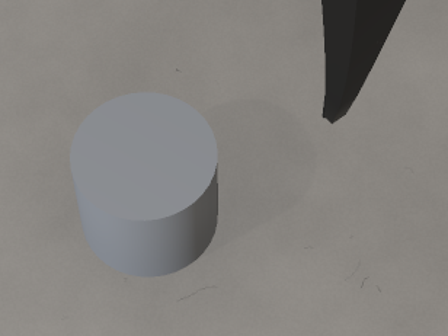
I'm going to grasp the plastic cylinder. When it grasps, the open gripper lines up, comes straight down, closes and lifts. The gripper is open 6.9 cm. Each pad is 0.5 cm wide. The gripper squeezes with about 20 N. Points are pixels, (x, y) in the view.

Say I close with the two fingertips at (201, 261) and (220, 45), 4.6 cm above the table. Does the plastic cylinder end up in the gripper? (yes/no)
no
